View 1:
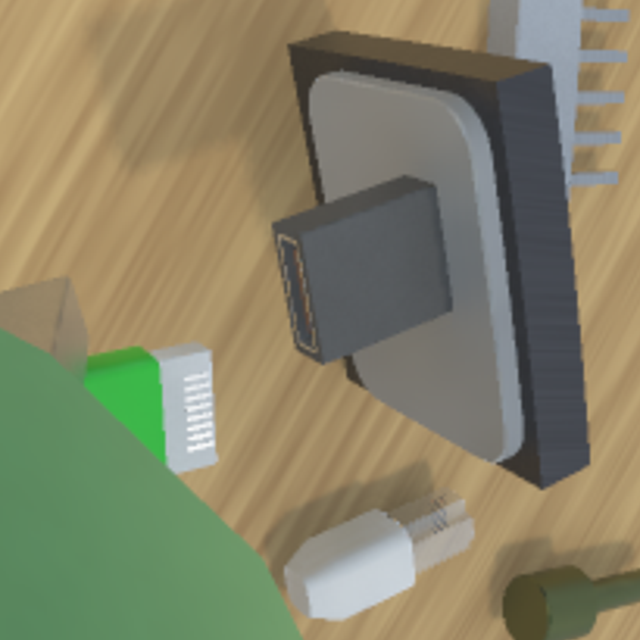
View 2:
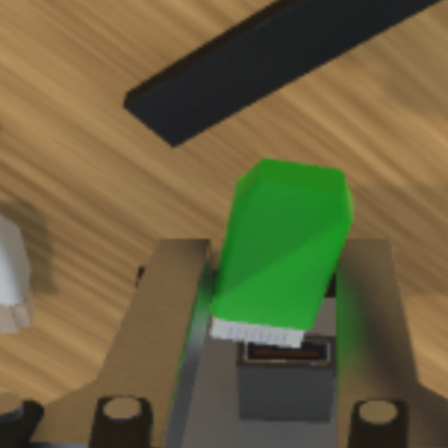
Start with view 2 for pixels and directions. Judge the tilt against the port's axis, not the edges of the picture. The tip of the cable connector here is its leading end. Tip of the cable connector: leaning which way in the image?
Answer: Left
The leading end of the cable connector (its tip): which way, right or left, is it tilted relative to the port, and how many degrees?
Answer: Left, 9.3°
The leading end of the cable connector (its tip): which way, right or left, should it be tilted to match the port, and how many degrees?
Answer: Right, 9.3°
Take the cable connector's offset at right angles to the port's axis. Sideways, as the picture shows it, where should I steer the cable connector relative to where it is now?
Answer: Further right
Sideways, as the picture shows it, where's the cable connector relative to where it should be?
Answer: Too far left
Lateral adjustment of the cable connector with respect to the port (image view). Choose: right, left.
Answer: Right
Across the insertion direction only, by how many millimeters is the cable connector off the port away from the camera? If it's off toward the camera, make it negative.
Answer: -8.9 mm
